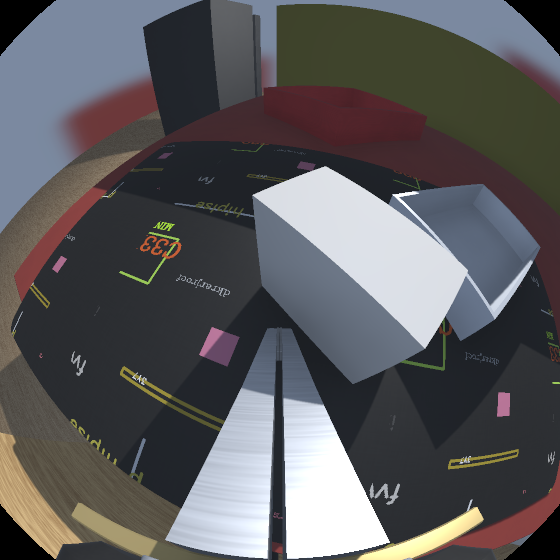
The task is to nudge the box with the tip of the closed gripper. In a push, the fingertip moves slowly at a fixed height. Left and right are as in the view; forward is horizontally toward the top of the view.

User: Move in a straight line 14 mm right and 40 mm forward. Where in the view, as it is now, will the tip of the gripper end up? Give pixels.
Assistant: (299, 277)

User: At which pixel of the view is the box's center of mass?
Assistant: (344, 279)

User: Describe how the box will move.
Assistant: It slides, and turns clockwise by about 30° (seen from above).
